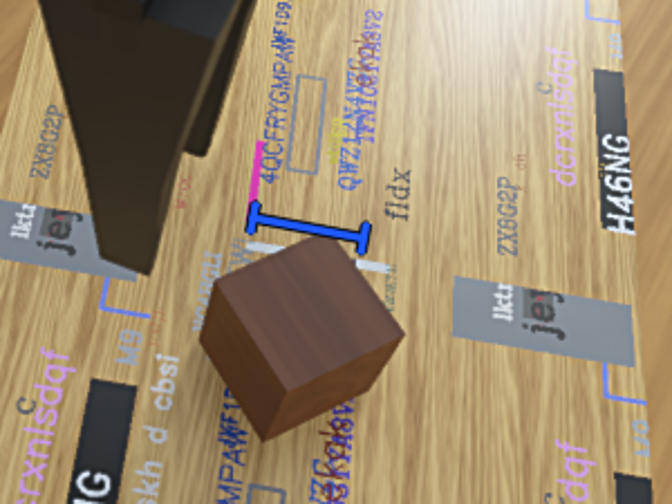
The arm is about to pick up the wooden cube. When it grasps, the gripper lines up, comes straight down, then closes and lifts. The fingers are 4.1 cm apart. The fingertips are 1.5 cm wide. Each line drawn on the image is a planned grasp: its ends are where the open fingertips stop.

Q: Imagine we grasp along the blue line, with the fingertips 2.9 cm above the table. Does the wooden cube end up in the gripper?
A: No
